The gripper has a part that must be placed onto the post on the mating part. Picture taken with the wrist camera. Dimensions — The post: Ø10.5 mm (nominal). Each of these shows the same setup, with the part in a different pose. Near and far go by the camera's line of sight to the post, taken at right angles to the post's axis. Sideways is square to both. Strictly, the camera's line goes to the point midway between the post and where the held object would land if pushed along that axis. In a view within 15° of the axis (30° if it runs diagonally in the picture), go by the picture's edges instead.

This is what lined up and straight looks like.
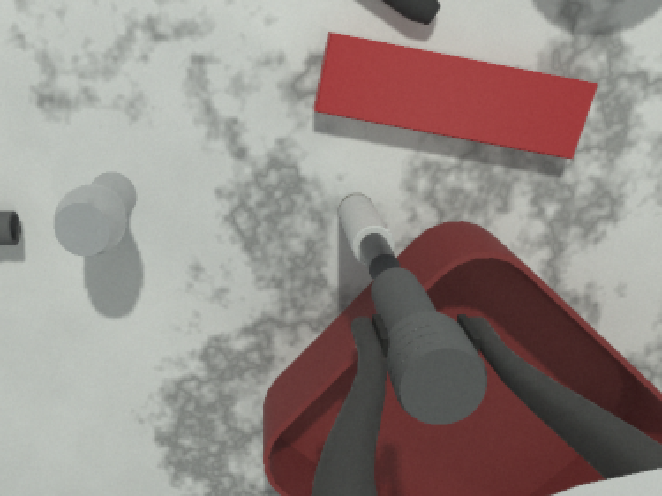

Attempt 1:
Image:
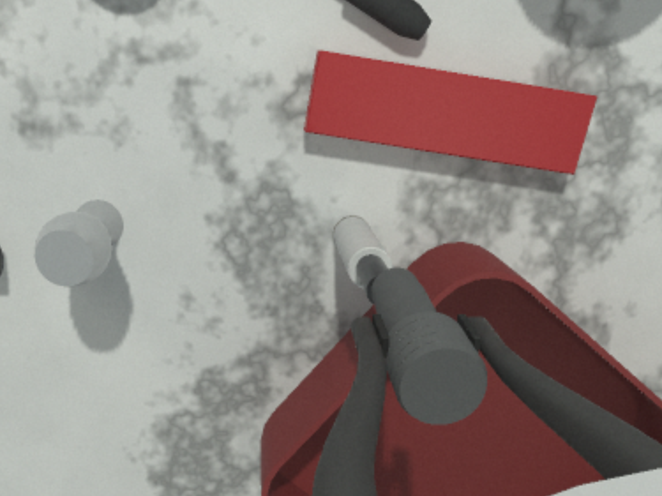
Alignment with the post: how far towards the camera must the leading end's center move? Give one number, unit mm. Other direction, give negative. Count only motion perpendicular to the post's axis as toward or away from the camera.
0
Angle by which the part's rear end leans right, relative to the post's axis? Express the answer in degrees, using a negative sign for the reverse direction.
-2
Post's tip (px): (382, 290)
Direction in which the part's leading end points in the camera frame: [0.00, -0.37, 0.93]

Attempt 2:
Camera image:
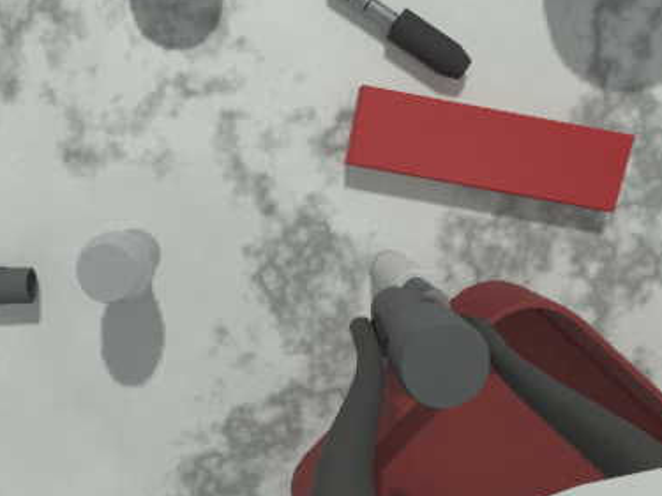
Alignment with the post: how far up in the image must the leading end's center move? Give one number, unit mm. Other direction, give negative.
1
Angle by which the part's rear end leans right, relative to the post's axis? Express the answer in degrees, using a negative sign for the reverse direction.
0
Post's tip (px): (433, 306)
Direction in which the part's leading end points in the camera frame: [0.00, -0.20, 0.98]

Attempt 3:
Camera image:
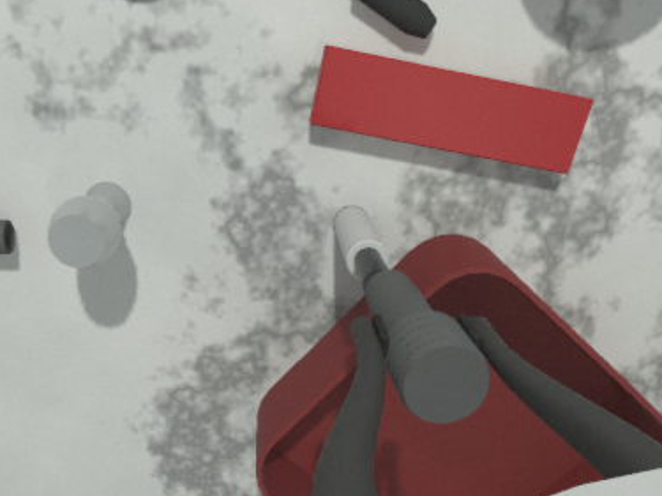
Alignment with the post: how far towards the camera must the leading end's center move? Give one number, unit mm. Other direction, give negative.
-4
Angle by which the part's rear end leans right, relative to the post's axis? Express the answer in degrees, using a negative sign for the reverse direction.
3
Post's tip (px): (378, 284)
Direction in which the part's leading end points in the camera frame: [-0.04, -0.36, 0.93]

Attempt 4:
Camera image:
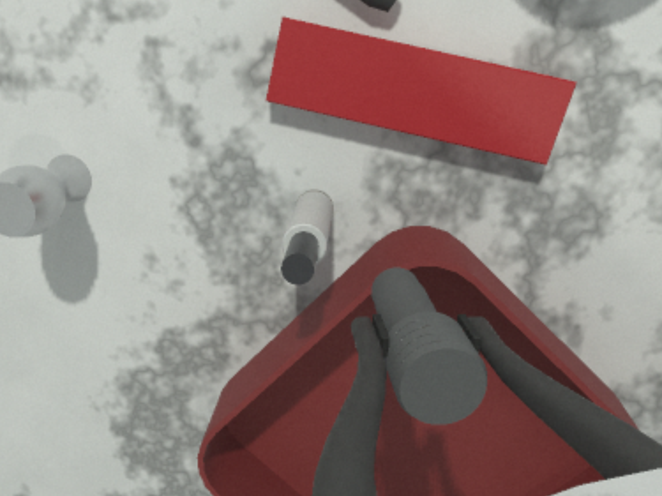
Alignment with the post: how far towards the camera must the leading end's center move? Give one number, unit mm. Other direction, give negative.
4
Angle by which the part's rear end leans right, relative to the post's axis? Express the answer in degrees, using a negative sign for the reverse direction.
8
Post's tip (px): (297, 269)
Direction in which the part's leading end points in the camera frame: [0.00, -0.37, 0.93]

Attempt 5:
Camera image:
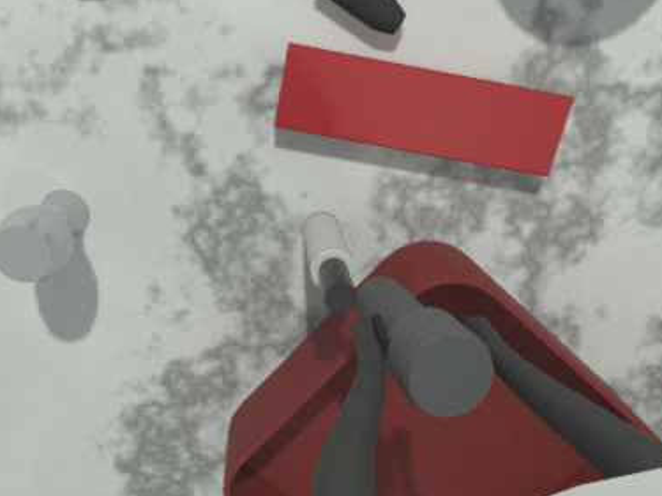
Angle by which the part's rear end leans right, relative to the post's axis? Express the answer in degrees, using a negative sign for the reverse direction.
7
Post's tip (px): (340, 298)
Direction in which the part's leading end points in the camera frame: [-0.10, -0.29, 0.95]

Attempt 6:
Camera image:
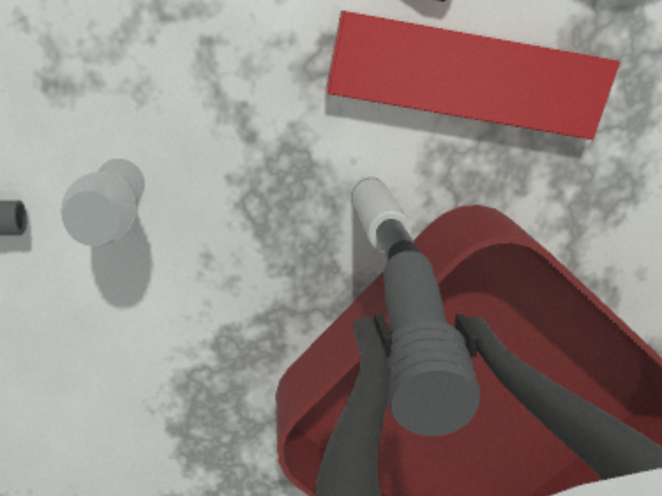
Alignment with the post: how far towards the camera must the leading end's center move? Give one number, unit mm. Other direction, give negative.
-1
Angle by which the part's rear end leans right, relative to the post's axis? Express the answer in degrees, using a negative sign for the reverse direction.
-8
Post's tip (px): (403, 255)
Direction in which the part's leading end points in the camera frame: [0.08, -0.53, 0.85]
